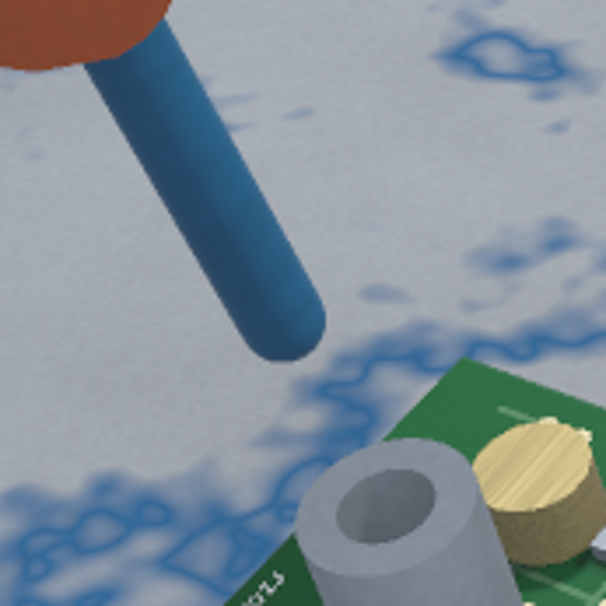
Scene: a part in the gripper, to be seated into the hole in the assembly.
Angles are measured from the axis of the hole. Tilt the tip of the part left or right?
Left
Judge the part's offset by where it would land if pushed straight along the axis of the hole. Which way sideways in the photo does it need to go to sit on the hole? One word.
right
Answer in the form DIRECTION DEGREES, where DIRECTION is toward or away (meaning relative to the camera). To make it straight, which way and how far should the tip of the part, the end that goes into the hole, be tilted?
away 2
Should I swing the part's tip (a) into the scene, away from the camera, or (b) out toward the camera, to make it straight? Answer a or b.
a
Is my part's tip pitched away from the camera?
No.
